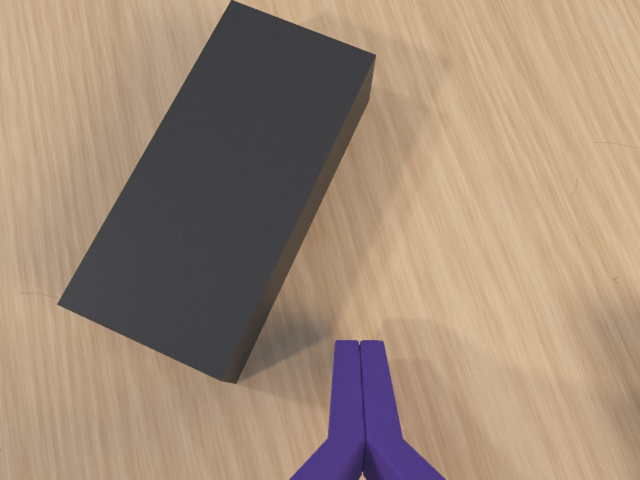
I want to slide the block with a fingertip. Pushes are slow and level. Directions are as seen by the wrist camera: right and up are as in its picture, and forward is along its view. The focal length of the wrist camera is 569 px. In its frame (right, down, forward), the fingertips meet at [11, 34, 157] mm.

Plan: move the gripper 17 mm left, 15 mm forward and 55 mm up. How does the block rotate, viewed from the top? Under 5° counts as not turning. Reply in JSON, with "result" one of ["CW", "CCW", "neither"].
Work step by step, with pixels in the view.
The push goes from [358, 361] to [300, 170].
In the view, it goes mostly up.
The center of mass is at [233, 189]. Projected to the push's height, it's at [236, 194].
The push's line passes right of the center of mass.
Pushing up, right of the center of mass, turns it counterclockwise.
Answer: {"result": "CCW"}
